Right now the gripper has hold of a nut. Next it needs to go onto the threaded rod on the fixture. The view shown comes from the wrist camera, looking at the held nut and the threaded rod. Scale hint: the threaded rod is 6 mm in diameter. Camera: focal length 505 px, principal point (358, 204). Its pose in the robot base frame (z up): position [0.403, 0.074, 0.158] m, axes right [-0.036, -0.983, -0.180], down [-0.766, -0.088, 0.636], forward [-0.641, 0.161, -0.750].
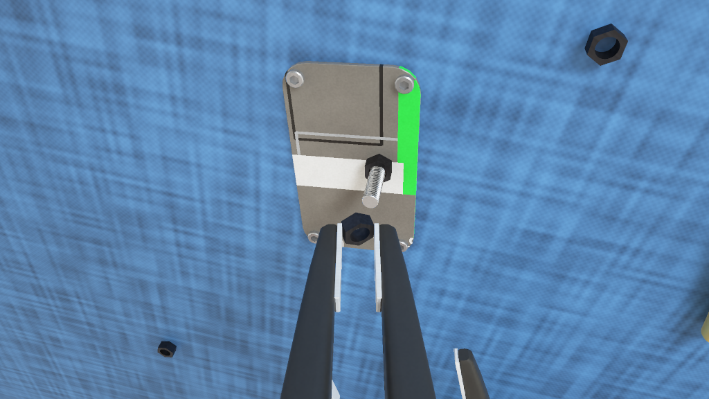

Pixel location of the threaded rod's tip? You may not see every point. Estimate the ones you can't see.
(370, 202)
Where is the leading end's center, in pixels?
(355, 223)
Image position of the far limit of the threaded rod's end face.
(368, 208)
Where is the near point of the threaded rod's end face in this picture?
(371, 196)
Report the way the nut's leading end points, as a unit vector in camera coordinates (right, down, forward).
[-0.31, -0.70, 0.65]
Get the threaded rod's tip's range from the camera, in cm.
17.7 cm
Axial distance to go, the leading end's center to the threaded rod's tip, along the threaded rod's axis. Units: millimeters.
14.1 mm
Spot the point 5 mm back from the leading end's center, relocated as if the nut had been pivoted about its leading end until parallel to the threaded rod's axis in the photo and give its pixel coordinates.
(352, 233)
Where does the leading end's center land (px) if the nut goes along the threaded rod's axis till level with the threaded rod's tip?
(362, 196)
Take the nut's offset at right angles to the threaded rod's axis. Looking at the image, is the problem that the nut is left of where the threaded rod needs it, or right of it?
It's left of it.
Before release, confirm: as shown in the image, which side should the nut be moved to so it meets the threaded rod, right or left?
Right
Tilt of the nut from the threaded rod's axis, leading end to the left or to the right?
left
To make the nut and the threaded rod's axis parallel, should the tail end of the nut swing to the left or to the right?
left
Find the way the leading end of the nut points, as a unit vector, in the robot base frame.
[0.13, 0.47, -0.87]
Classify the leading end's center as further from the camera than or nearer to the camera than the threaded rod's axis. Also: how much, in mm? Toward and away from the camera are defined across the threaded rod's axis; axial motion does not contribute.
nearer, 1.8 mm
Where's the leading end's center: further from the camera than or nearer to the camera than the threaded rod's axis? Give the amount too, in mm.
nearer, 1.8 mm
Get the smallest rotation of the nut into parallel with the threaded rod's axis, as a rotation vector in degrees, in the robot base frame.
[-28, 8, 0]
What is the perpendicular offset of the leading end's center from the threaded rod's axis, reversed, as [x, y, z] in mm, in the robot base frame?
[-2.4, -2.6, 0.0]
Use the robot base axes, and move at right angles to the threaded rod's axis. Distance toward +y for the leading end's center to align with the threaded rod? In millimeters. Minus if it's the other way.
-2.6
